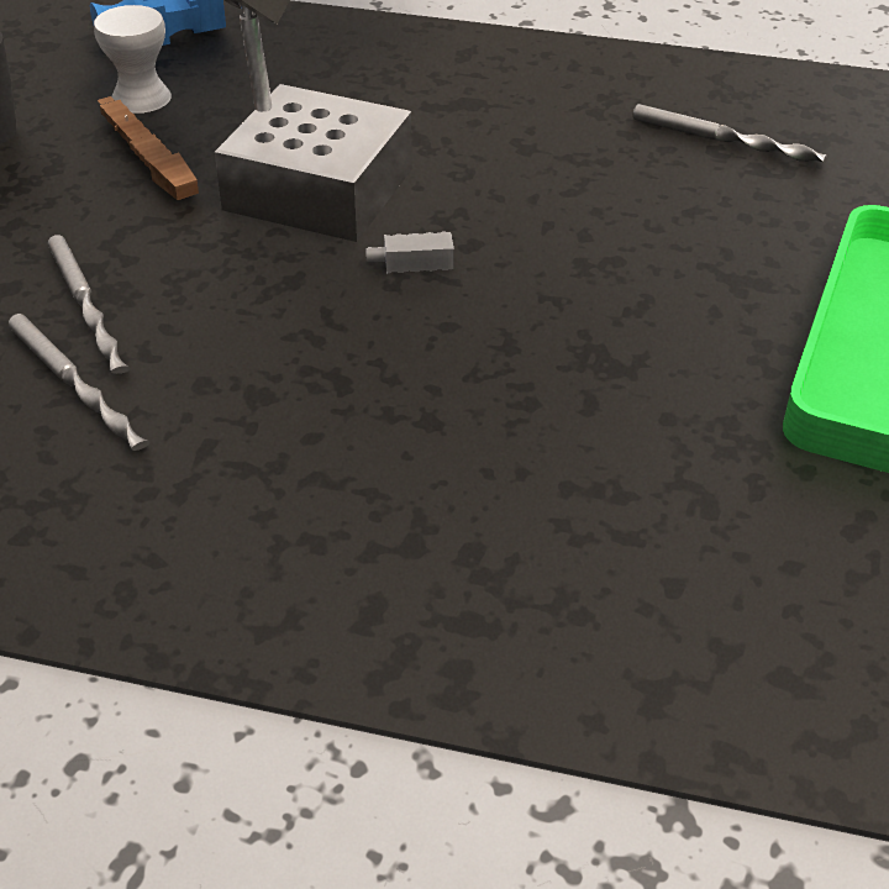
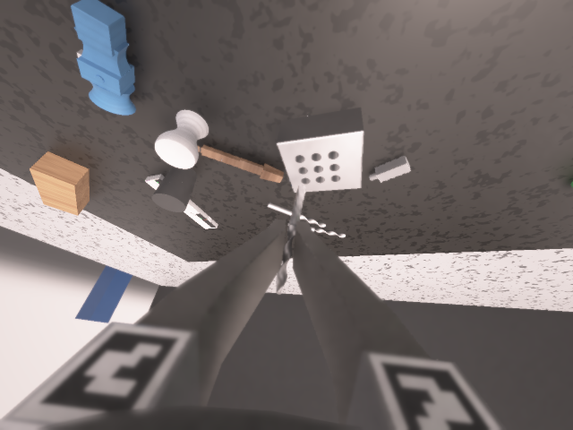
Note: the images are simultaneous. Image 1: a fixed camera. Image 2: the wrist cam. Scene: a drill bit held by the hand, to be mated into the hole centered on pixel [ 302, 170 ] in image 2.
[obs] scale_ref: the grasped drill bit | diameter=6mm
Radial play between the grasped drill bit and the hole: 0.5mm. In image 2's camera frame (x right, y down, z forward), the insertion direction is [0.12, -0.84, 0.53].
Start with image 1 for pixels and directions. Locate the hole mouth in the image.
(278, 122)
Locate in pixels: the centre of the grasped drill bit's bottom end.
(264, 109)
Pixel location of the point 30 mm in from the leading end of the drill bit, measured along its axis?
(249, 24)
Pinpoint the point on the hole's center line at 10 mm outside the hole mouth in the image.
(276, 96)
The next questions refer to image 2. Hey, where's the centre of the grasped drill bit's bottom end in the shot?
(302, 186)
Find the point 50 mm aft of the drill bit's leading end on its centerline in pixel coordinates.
(287, 251)
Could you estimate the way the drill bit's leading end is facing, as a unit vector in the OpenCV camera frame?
[0.21, -0.83, 0.52]
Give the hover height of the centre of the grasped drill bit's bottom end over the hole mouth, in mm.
8.7 mm
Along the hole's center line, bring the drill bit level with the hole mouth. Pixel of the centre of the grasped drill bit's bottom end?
(303, 177)
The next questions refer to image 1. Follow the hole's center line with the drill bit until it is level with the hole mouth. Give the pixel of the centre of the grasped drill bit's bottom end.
(266, 131)
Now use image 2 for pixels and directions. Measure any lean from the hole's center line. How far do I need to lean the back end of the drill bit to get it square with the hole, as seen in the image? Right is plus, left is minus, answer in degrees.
5°
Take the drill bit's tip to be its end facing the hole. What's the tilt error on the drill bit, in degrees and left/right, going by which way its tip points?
5° right
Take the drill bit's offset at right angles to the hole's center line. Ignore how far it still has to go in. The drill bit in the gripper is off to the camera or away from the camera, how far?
Away from the camera, 7.1 mm.
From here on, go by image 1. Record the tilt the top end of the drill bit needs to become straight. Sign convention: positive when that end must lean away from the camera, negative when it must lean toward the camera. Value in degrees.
-4°
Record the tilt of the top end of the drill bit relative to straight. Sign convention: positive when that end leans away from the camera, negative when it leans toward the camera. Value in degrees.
4°
